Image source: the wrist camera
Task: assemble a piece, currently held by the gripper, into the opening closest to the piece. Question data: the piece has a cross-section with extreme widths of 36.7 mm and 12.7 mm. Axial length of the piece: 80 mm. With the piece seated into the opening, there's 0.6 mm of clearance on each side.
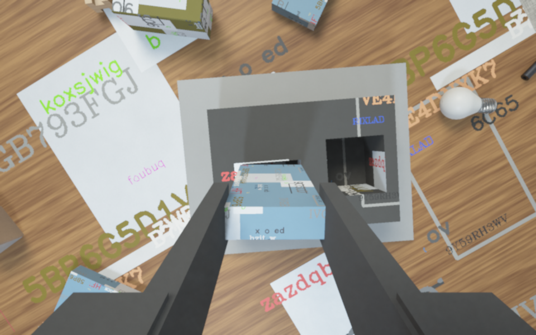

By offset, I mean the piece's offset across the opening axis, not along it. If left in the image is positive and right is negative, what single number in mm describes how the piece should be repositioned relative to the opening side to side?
-1.1 mm
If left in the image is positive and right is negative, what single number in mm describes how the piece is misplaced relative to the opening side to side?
+1.1 mm
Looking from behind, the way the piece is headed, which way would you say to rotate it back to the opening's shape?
Counterclockwise.
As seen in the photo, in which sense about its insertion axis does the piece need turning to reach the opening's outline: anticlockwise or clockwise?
anticlockwise
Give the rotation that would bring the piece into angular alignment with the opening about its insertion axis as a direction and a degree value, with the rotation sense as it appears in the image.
anticlockwise 4.4 deg
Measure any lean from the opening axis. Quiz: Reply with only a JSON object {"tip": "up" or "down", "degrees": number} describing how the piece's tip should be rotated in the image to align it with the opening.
{"tip": "down", "degrees": 7.2}
